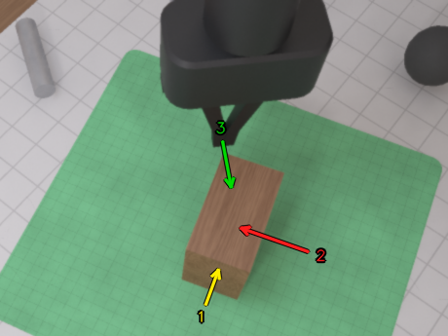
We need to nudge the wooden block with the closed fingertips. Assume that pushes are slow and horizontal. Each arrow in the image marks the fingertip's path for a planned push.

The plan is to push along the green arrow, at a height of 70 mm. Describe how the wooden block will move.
It slides along with almost no turn.

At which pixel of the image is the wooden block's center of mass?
(230, 228)
